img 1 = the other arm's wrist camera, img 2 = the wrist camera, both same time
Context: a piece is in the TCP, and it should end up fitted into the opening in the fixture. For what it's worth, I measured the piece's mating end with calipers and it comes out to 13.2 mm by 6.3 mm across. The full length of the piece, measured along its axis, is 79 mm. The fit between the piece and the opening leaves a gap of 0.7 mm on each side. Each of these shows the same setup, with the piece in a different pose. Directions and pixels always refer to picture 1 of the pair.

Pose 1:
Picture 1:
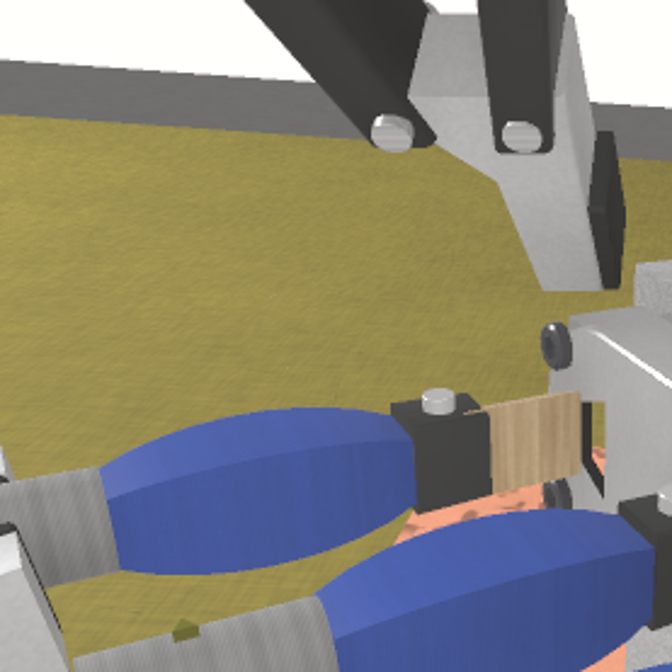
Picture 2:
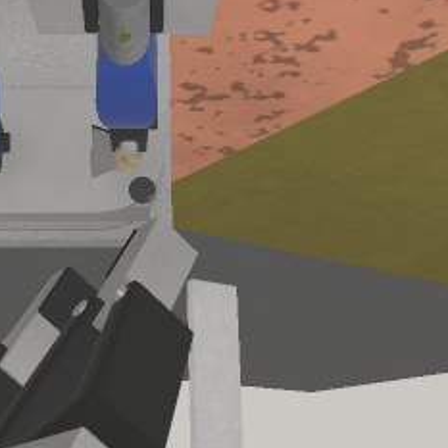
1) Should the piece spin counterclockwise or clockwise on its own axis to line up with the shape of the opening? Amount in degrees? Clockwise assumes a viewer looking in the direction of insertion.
0°
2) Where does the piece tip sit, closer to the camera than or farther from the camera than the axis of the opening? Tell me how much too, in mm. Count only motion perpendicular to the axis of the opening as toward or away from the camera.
farther, 5.5 mm
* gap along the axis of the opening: 0.1 mm

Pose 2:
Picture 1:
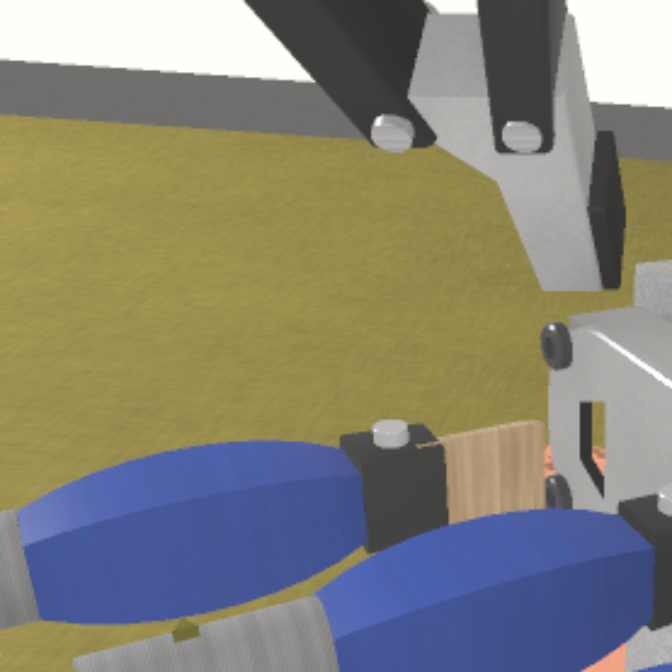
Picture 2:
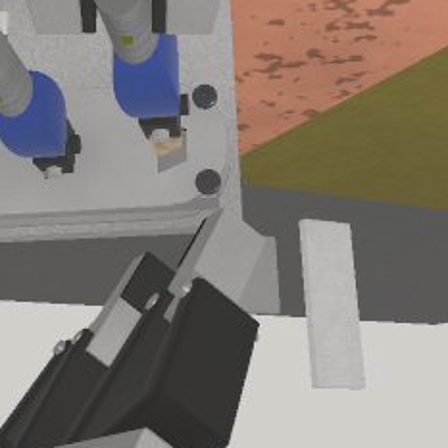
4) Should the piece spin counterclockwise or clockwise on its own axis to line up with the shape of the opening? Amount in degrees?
0°
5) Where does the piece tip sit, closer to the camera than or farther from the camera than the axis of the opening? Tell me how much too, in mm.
farther, 0.3 mm
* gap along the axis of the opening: 8.5 mm
